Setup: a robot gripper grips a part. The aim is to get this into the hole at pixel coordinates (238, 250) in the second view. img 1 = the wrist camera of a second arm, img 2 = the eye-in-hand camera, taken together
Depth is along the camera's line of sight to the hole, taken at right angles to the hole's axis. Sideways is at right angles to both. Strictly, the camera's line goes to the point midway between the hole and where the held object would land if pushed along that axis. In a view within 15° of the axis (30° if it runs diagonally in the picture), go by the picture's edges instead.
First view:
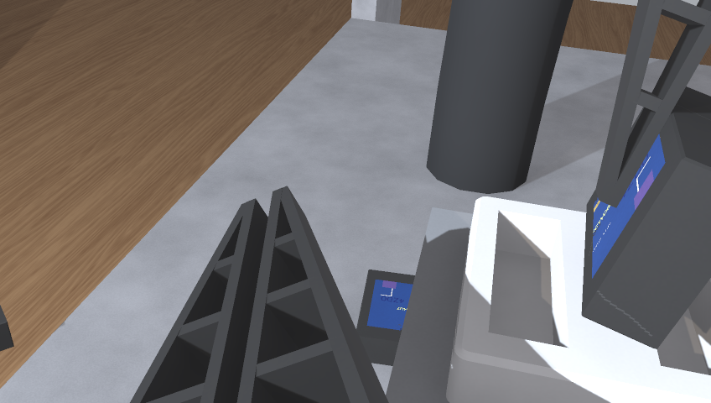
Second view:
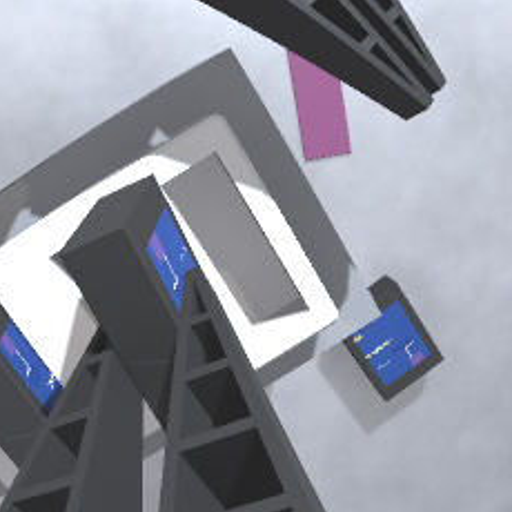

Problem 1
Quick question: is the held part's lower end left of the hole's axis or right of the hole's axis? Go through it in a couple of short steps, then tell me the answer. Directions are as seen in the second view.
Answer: Leading end at [171, 272], hole at [238, 250]
Gap along the axis ≈ 10.4 mm
Pushed straight in, it lands at [169, 263]
Its miss has a component of 69.0 px left
Scale that way ≈ 3.37 px/mm
Offset = 69.0 / 3.37 = 20.5 mm
Answer: Left
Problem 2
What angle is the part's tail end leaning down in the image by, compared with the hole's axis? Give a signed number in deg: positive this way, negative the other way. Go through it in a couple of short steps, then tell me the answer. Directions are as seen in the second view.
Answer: Leading end at [171, 272]
30 mm back along its center line: [155, 322]
If it were straight, that would be at [177, 305]
The difference has a component of 17.5 px down in the image
At about 3.96 px/mm, that's 17.5 / 3.96 = 4.4 mm
Its tail end leans asin(4.4 / 30) = 8° that way, so its leading end points up in the image
Answer: 8
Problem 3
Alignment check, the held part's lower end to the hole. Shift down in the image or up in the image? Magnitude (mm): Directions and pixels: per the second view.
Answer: 3.2 mm up
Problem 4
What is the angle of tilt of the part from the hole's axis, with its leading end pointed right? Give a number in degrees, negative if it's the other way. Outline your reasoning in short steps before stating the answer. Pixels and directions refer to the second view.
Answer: Leading end at [171, 272]
30 mm back along its center line: [155, 322]
If it were straight, that would be at [177, 305]
The difference has a component of 22.5 px left
At about 4.17 px/mm, that's 22.5 / 4.17 = 5.4 mm
Its tail end leans asin(5.4 / 30) = 10° that way, so its leading end points right
Answer: 10
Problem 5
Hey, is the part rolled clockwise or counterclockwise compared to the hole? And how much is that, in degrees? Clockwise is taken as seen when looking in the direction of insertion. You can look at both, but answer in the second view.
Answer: 6 deg clockwise
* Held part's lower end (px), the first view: [615, 267]
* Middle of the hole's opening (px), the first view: [528, 269]
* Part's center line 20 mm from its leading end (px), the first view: [658, 202]
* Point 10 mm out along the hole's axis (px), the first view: [536, 238]
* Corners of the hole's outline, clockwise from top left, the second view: [160, 185], [215, 151], [310, 310], [259, 341]
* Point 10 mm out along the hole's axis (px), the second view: [243, 258]
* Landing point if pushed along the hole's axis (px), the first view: [604, 300]
